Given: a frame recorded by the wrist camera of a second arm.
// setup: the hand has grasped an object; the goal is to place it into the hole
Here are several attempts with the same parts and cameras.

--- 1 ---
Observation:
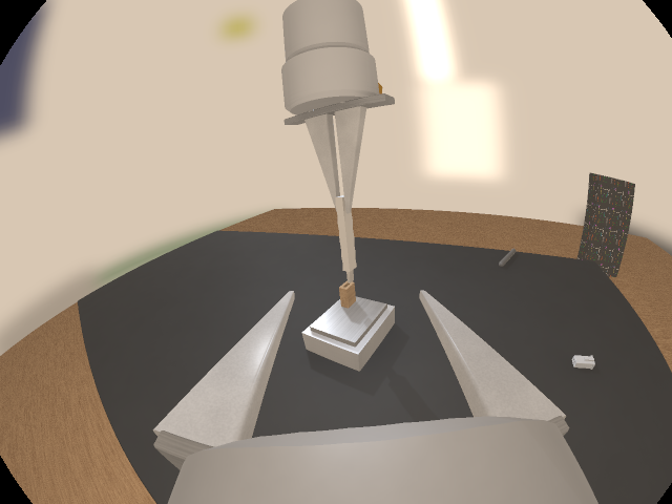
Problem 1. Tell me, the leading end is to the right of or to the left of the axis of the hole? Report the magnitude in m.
right, 0.0049 m
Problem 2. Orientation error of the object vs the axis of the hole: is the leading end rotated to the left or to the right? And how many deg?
0 degrees
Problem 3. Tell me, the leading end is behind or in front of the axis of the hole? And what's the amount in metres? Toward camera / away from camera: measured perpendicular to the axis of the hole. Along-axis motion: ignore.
behind, 0.0005 m
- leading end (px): (351, 281)

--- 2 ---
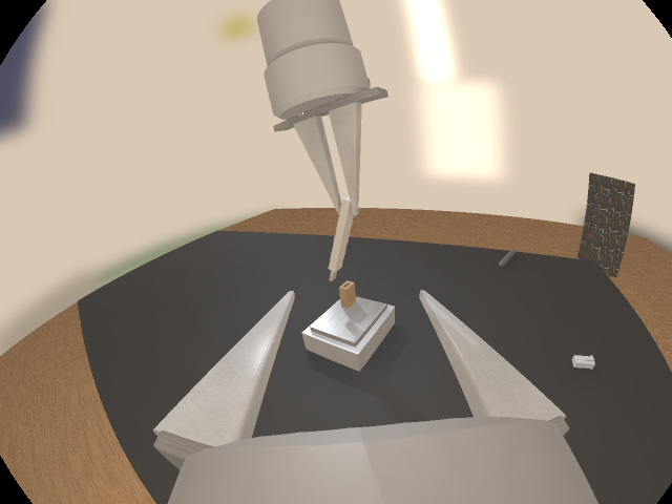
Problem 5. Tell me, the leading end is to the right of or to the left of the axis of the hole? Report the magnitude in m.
left, 0.0137 m
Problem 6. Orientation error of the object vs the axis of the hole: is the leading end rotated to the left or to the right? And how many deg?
left, 16 degrees
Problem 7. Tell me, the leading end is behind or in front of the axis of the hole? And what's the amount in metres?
behind, 0.0039 m
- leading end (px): (332, 279)

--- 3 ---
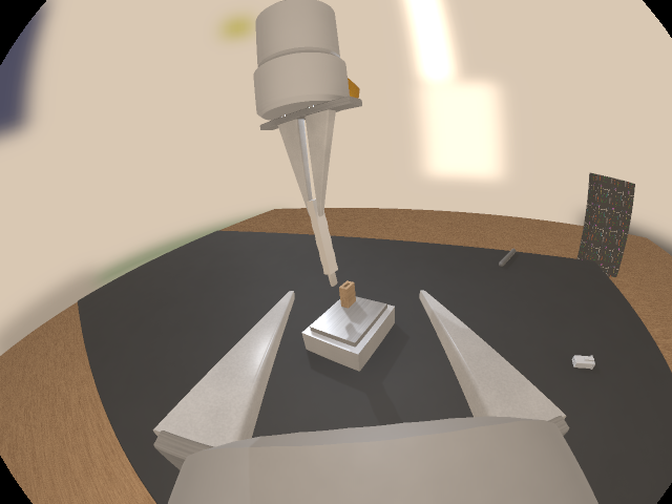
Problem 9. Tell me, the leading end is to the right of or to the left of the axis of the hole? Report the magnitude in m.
left, 0.0121 m
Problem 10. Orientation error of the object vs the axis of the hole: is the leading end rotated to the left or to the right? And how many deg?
right, 6 degrees
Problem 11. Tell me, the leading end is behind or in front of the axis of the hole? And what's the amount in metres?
in front, 0.0032 m
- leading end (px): (334, 284)

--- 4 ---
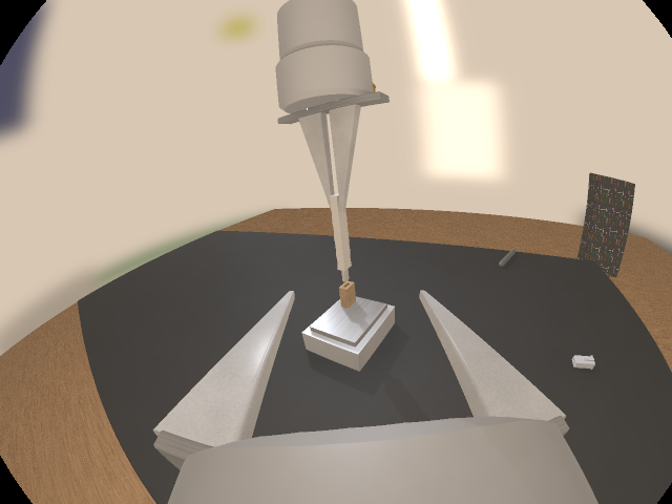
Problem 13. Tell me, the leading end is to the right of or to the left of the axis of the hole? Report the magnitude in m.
0.0000 m
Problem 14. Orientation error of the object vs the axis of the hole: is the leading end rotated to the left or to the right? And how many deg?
0 degrees
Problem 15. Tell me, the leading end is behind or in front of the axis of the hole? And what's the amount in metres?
0.0000 m
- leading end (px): (346, 280)

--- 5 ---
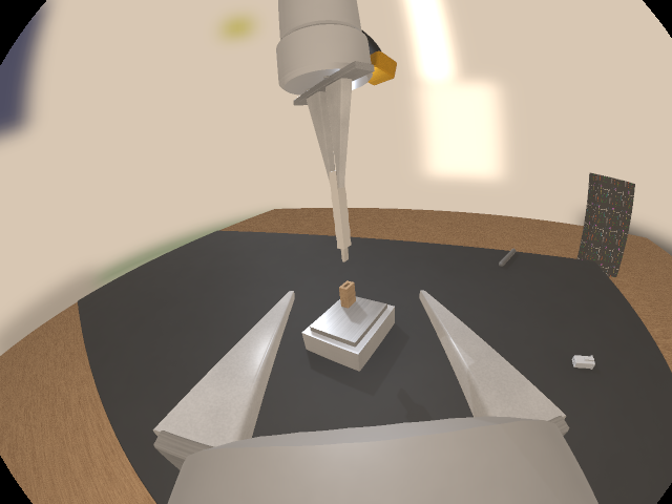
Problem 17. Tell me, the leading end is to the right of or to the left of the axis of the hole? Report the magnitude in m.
right, 0.0018 m
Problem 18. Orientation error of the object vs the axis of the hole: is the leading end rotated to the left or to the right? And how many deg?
0 degrees
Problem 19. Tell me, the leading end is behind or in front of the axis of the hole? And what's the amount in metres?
behind, 0.0010 m
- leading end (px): (345, 260)

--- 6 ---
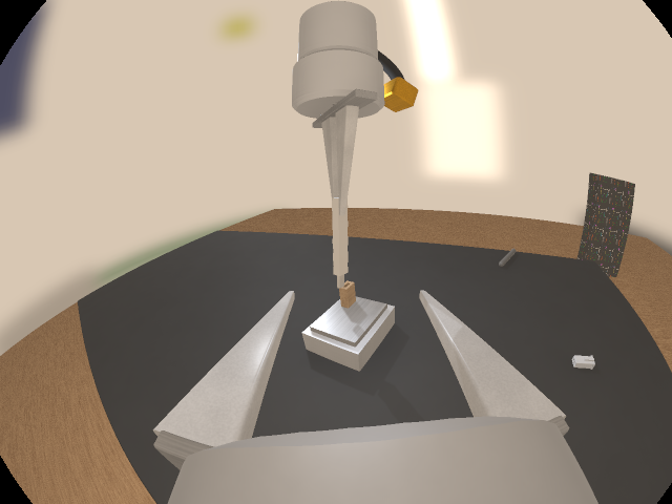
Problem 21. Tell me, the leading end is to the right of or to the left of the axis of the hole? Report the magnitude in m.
left, 0.0058 m
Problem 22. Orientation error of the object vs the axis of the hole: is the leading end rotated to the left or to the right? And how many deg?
left, 5 degrees
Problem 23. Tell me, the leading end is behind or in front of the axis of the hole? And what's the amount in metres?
in front, 0.0083 m
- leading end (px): (341, 287)

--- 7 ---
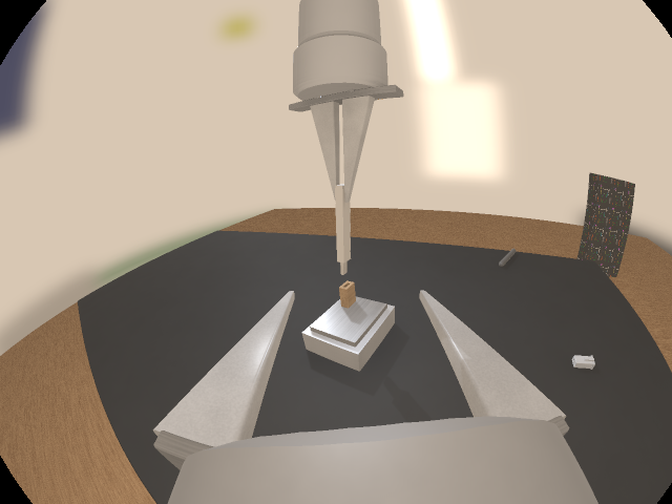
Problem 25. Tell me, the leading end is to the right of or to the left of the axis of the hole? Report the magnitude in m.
left, 0.0012 m
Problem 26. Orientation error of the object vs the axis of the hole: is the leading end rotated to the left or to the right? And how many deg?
left, 5 degrees
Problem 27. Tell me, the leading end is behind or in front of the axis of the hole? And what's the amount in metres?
in front, 0.0017 m
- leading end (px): (344, 273)

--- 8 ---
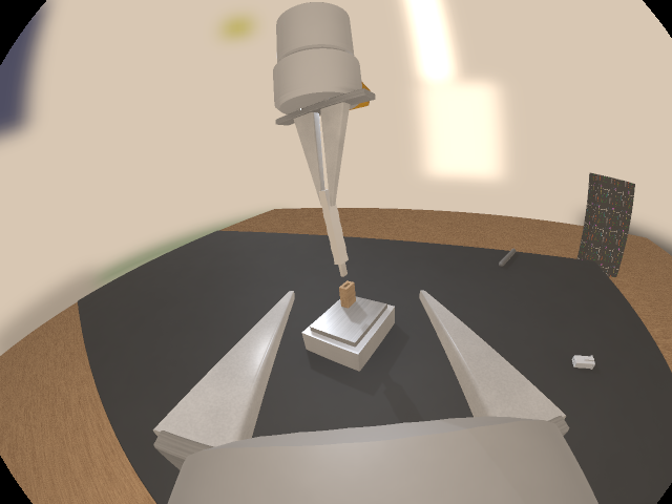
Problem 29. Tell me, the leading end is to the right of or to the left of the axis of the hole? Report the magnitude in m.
left, 0.0010 m
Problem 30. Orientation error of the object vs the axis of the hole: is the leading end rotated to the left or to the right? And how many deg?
right, 6 degrees
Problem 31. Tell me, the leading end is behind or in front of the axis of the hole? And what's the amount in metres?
behind, 0.0013 m
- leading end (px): (344, 275)
